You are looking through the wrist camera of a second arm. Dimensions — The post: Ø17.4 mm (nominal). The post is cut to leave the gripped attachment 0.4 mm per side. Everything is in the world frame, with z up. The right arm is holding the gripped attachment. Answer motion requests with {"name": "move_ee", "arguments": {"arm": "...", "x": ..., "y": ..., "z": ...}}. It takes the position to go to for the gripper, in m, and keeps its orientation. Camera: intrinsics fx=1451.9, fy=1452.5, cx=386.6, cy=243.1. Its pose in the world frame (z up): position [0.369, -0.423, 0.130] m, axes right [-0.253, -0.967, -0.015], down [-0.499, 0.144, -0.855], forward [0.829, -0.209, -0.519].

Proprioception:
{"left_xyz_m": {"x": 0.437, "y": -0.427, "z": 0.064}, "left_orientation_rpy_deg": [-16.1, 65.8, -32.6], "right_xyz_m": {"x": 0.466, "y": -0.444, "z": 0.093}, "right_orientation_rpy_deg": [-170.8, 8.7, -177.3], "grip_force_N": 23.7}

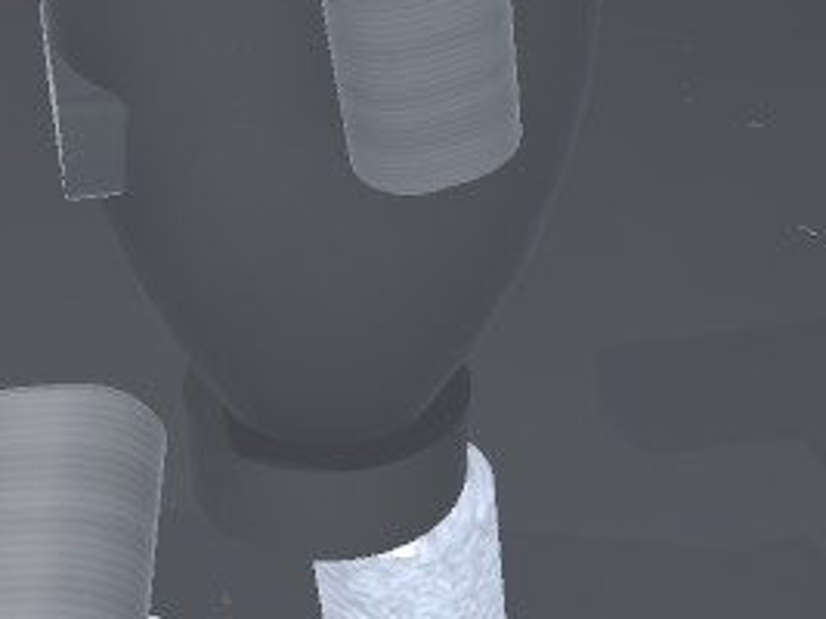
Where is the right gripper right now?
{"x": 0.466, "y": -0.444, "z": 0.093}
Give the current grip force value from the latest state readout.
23.7 N
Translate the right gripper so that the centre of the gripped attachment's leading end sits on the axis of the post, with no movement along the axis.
{"name": "move_ee", "arguments": {"arm": "right", "x": 0.467, "y": -0.450, "z": 0.094}}
